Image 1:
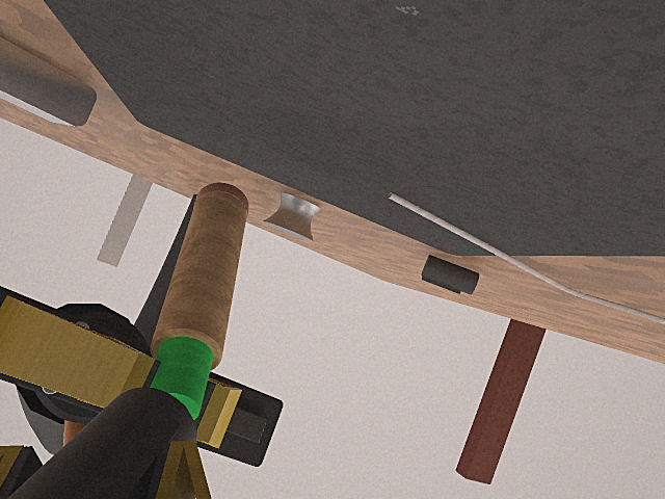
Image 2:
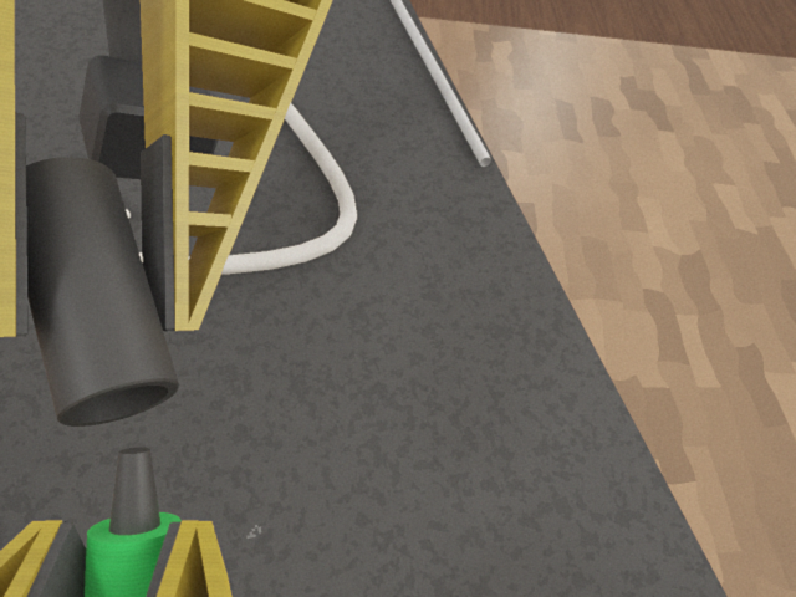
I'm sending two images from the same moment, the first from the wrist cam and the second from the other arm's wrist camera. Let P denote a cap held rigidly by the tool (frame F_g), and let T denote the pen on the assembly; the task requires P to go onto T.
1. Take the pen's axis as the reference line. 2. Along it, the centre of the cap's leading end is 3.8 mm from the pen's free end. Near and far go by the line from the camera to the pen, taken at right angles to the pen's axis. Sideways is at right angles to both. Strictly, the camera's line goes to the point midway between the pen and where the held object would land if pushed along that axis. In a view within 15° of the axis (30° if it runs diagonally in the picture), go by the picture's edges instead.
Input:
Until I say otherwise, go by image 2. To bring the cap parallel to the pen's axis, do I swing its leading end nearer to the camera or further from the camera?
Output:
Further
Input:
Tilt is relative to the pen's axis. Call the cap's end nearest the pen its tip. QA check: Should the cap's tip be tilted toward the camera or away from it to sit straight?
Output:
The tip should be tilted 25° away from the camera.
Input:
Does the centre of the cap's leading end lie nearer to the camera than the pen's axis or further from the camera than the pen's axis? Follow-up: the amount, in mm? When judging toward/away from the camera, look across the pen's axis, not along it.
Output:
13 mm further
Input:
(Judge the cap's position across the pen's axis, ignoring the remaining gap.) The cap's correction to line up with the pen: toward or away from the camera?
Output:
Toward
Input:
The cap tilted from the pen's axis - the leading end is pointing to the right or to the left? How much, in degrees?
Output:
13° right
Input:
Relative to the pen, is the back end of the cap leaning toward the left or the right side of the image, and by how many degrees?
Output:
Toward the left side, 13 degrees
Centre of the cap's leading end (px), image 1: [150, 431]
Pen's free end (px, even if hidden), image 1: [162, 451]
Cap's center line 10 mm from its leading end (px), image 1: [121, 466]
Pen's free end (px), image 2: [134, 450]
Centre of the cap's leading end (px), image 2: [121, 404]
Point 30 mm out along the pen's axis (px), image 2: [133, 207]
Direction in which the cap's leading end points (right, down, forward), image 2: [0.38, 0.88, -0.29]
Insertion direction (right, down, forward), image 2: [0.00, 1.00, 0.00]
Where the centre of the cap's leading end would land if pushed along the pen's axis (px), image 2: [121, 431]
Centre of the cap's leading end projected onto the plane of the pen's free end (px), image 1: [156, 411]
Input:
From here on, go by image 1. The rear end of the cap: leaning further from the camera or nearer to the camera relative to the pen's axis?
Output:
Nearer
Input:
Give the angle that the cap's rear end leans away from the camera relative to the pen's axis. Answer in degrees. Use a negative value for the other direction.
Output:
-24
